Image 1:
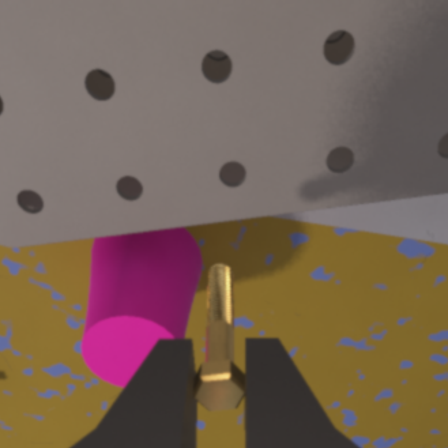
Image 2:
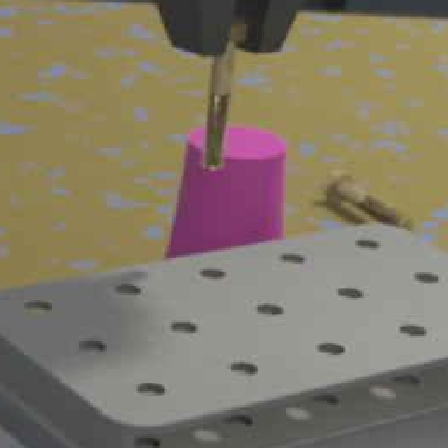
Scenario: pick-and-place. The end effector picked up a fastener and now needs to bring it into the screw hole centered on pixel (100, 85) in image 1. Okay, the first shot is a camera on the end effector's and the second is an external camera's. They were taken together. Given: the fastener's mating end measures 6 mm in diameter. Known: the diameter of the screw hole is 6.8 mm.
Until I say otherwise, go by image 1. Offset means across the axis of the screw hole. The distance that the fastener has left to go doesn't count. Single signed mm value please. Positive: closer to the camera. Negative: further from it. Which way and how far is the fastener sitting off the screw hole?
-25.2
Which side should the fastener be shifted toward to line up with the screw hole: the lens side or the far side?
the lens side
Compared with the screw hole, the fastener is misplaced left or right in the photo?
Right
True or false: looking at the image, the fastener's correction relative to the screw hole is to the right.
False
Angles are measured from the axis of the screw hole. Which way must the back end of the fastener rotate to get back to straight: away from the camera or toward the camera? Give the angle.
Away from the camera, 3°
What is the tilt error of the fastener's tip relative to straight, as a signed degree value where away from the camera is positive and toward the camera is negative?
+3°
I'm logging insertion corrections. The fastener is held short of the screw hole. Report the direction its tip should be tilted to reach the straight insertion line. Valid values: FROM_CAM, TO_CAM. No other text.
TO_CAM
